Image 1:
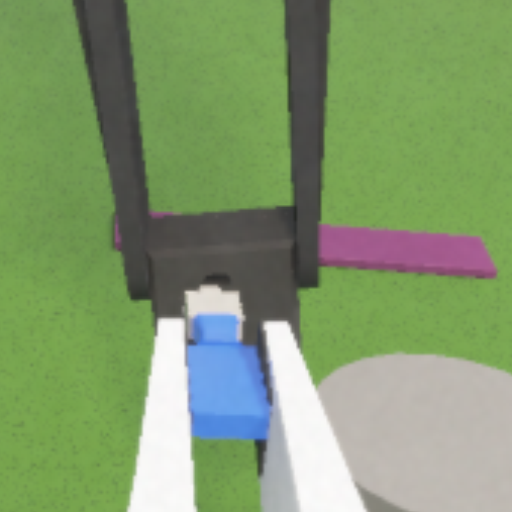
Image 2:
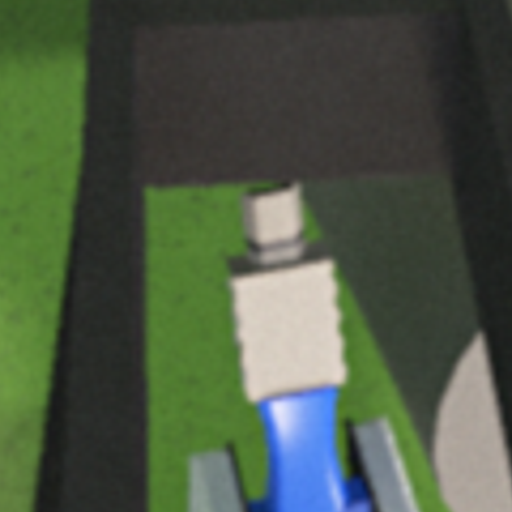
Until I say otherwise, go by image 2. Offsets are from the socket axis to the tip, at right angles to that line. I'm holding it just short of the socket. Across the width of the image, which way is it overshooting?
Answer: To the left.
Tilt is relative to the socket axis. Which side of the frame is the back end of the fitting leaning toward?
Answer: Right
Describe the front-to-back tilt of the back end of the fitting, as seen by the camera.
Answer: Leaning toward the camera
